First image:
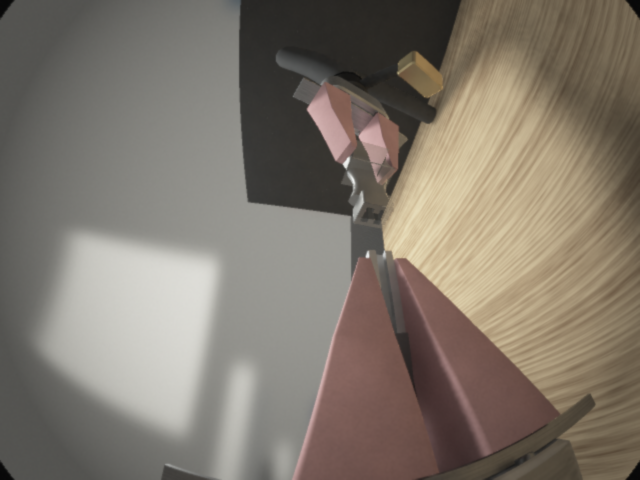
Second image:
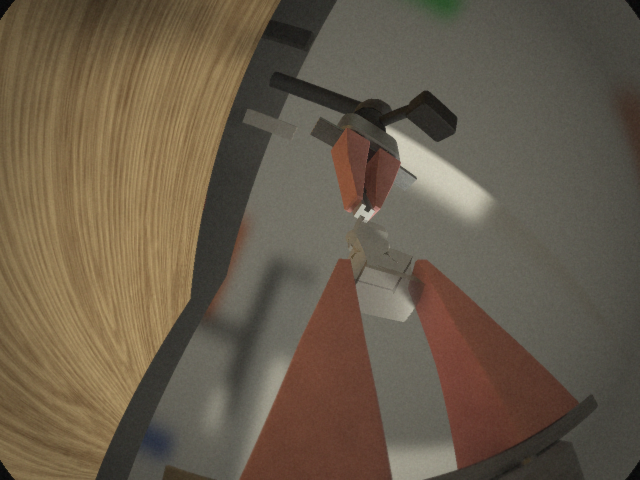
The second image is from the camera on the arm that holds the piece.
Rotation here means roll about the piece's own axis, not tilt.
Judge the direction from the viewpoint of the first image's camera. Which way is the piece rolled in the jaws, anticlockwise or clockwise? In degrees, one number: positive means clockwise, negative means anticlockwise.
-17

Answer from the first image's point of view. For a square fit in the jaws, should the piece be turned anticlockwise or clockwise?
Clockwise
